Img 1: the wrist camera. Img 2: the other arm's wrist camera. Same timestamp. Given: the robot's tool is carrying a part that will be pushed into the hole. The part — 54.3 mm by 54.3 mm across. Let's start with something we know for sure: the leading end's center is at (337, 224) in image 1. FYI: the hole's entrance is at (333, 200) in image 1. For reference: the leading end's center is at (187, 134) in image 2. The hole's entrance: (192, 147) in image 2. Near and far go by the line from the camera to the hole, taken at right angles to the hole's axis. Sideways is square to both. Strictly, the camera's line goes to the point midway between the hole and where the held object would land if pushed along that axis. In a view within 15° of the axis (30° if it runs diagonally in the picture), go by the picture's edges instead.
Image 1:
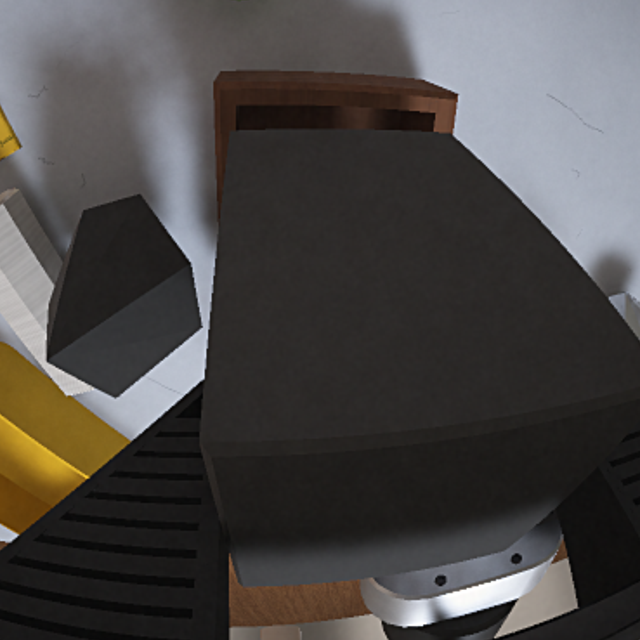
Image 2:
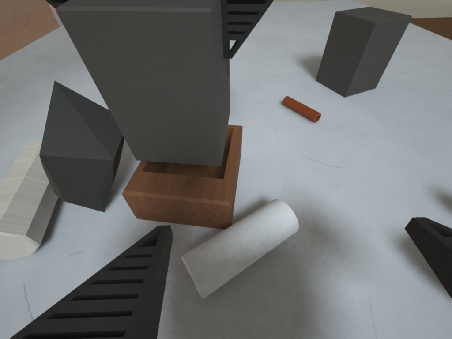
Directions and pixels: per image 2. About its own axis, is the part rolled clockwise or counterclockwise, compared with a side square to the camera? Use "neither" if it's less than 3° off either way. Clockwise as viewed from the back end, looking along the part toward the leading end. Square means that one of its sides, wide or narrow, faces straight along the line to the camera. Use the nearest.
Clockwise
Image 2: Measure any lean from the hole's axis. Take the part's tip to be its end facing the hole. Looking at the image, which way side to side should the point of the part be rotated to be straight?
Left
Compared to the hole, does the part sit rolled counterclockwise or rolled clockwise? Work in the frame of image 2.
Counterclockwise
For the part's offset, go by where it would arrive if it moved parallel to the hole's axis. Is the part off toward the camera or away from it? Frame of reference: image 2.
toward
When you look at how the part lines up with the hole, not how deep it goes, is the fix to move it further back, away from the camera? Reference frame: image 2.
Yes
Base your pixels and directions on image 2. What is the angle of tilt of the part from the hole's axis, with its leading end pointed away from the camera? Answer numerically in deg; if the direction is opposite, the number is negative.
5
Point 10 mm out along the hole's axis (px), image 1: (339, 214)
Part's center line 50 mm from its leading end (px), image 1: (381, 368)
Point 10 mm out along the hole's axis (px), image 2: (190, 137)
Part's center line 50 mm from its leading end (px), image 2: (172, 63)
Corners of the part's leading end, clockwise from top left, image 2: (162, 109), (228, 113), (220, 166), (138, 160)
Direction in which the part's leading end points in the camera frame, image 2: [0.02, 0.62, 0.79]
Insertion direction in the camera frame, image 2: [0.01, 0.68, 0.73]
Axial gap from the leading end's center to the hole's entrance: 13 mm
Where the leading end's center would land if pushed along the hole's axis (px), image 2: (190, 148)
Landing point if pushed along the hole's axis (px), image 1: (330, 205)
